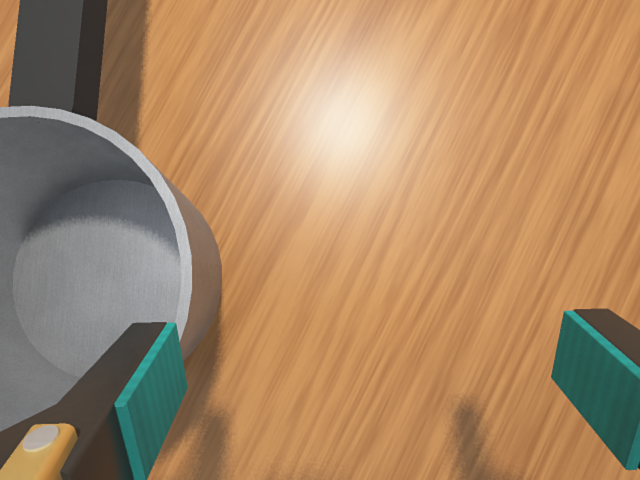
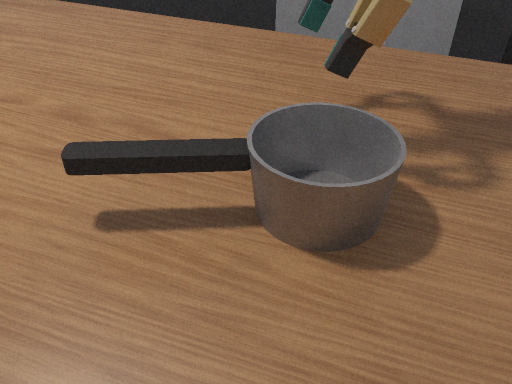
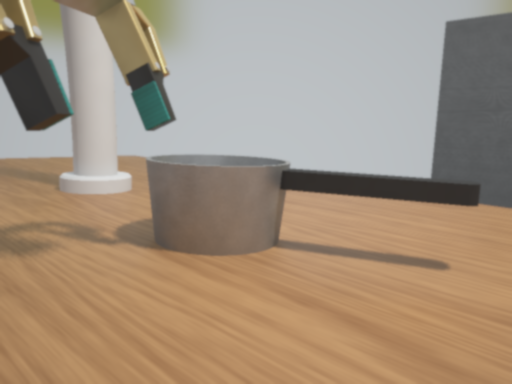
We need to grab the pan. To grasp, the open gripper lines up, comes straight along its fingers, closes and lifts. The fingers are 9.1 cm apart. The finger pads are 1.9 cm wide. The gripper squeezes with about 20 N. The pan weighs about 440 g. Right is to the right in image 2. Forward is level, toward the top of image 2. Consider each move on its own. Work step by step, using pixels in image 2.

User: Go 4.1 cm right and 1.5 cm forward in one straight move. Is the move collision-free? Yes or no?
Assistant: Path of the gripper's tip: [320, 47] to [364, 41]
Height above the table: 8.9 cm to 8.9 cm
Nothing is in the way.
Answer: Yes

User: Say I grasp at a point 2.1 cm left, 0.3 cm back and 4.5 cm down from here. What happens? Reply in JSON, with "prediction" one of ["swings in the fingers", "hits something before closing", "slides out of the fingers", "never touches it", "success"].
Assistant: Open fingertips: [284, 75] and [303, 120]
Their height above the table: 4.4 cm
Way in: a finger hits the pan at [331, 104].
Answer: {"prediction": "hits something before closing"}
